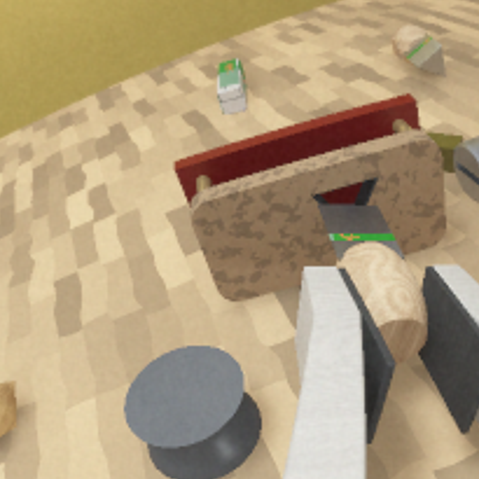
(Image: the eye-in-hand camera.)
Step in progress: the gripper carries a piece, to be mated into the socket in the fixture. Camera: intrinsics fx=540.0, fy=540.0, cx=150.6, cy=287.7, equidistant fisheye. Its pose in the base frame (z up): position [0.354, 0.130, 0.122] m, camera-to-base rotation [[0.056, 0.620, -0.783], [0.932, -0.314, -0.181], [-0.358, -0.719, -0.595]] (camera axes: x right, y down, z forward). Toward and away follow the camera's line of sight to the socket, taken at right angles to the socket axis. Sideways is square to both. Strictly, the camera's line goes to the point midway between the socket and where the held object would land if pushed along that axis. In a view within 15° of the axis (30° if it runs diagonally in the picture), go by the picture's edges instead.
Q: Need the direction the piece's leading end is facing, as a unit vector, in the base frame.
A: [-0.99, 0.10, 0.04]
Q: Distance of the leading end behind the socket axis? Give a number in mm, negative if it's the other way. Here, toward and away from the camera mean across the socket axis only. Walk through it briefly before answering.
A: Leading end at (344, 219), socket at (348, 203)
Gap along the axis ≈ 3.6 mm
Pushed straight in, it lands at (341, 212)
Its miss has a component of 5.3 px away from the viewer
Scale that way ≈ 2.69 px/mm
Offset = 5.3 / 2.69 = 2.0 mm
Final answer: 2.0
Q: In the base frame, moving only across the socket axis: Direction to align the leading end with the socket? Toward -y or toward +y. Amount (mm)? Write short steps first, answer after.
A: Move to the right ≈ 3.2 mm, along [0.07, 0.97, 0.24]
Move away from the viewer ≈ -2.0 mm, along [0.02, 0.24, -0.97]
y: 3.2 × 0.97 + -2.0 × 0.24 = 2.6 mm
Final answer: +y, 2.6 mm
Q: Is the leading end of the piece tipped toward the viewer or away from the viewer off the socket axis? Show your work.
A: Leading end at (344, 219)
30 mm back along its center line: (372, 287)
If it were straight, that would be at (374, 283)
The difference has a component of 3.1 px away from the viewer
At about 2.77 px/mm, that's 3.1 / 2.77 = 1.1 mm
Its back end leans asin(1.1 / 30) = 2° that way, so its leading end points toward the viewer
Final answer: Toward
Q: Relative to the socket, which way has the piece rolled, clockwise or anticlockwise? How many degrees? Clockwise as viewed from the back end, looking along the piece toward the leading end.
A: Clockwise, 18°
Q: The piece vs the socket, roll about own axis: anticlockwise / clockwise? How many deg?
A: Clockwise, 18°
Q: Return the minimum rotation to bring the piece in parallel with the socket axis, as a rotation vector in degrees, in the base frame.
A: [0, -3, 1]
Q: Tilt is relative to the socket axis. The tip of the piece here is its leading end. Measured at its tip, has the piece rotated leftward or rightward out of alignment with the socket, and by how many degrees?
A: Rightward, 2°
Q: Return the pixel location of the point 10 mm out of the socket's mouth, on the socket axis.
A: (357, 221)
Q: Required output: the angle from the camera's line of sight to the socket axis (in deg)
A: 36°
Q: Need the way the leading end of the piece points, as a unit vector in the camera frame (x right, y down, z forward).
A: [0.02, -0.68, 0.73]
